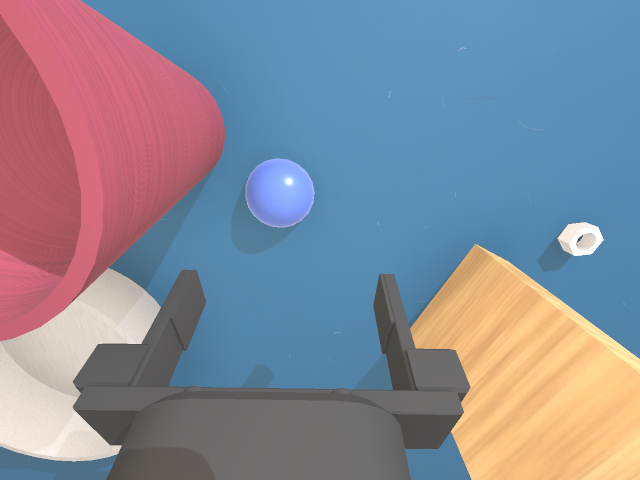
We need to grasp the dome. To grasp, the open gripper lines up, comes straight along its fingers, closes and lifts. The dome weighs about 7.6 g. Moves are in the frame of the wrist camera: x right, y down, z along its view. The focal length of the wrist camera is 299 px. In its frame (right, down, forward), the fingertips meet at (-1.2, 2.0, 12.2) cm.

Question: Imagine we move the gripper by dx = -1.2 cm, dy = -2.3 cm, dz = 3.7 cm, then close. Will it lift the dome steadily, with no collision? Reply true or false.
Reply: false
